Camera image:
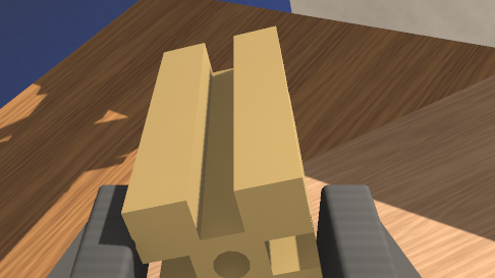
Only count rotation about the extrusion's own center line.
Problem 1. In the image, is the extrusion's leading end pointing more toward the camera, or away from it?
away

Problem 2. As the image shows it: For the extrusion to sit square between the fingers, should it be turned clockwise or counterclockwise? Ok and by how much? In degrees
clockwise, 13°
